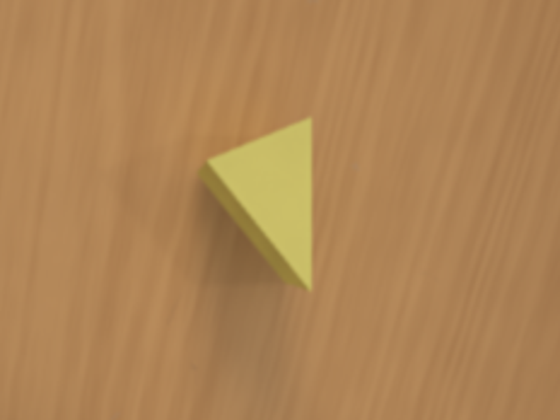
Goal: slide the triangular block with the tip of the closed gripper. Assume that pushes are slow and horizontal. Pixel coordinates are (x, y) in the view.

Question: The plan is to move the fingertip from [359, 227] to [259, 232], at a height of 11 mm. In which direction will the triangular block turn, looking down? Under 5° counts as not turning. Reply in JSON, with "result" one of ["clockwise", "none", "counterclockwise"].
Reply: {"result": "clockwise"}

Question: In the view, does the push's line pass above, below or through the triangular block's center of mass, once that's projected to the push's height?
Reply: Below it

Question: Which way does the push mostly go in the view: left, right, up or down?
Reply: left
